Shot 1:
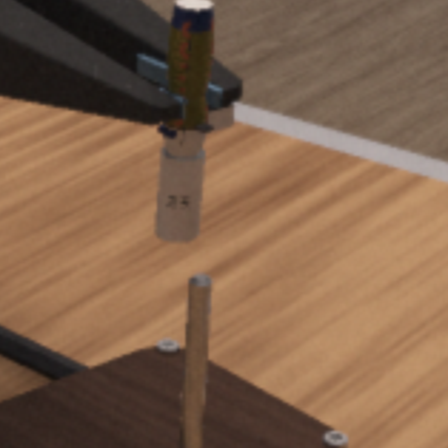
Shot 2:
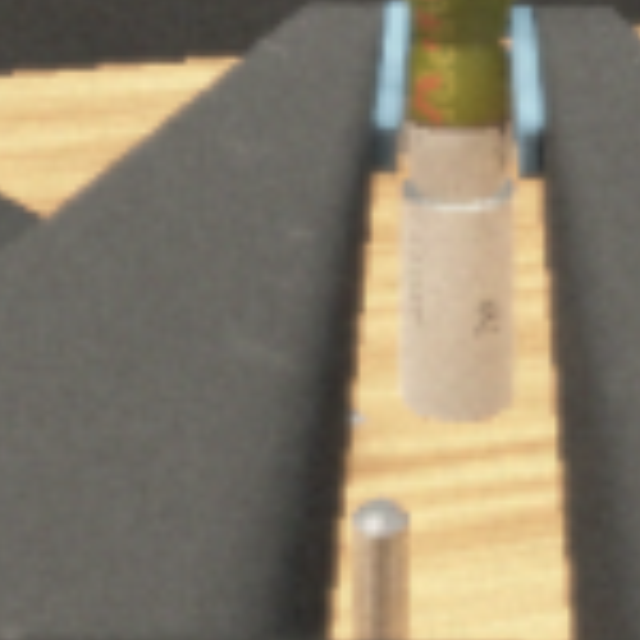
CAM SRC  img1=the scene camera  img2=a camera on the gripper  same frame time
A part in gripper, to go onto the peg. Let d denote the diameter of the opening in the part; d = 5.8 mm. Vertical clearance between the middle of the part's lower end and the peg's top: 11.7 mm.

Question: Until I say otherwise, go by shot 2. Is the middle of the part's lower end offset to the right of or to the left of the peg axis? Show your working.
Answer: Lower end at (458, 397), peg at (380, 506)
Gap along the axis ≈ 11.7 mm
Pushed straight on, it lands at (456, 515)
Its miss has a component of 76.3 px to the right
Scale that way ≈ 11.11 px/mm
Offset = 76.3 / 11.11 = 6.9 mm
So: right
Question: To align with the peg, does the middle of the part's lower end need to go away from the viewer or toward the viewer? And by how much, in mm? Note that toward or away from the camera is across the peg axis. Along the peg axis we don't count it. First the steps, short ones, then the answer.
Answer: Shot 2: lower end at (458, 397), peg at (380, 506)
Shot 1: lower end at (177, 233), peg at (200, 276)
Let g be the gap along the axis, d the offset away from shot 2's camera, and s the offset to the right in shot 2
s ≈ 6.9 mm
In shot 2 it looks 9.1 mm out along the axis: 0.85 g + 0.52 d - 0.01 s = 9.1
In shot 1 it looks 9.0 mm out along the axis: 0.91 g - 0.31 d - 0.3 s = 9.0
Solving: g = 11.7 mm, d = -1.4 mm
So: away, 1.4 mm
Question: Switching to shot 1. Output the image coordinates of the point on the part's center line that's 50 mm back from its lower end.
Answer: (192, 23)
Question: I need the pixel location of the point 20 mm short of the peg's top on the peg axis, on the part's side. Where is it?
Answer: (206, 194)
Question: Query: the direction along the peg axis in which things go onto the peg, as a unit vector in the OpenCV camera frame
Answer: [-0.07, 0.98, 0.19]
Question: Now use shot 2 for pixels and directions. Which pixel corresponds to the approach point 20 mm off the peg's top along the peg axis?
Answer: (380, 303)
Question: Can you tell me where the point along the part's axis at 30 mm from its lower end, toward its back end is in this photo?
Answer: (458, 74)
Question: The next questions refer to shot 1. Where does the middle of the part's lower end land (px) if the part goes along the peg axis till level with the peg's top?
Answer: (174, 282)
